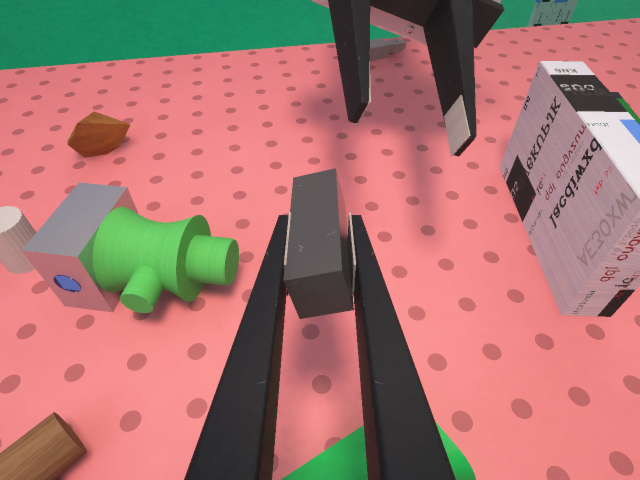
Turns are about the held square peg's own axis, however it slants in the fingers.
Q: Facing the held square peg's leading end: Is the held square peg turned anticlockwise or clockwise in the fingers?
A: Clockwise
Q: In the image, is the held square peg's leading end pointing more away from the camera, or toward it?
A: Away
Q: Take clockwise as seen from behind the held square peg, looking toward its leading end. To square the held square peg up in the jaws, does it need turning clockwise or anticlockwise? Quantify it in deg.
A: Clockwise, 14.1 degrees
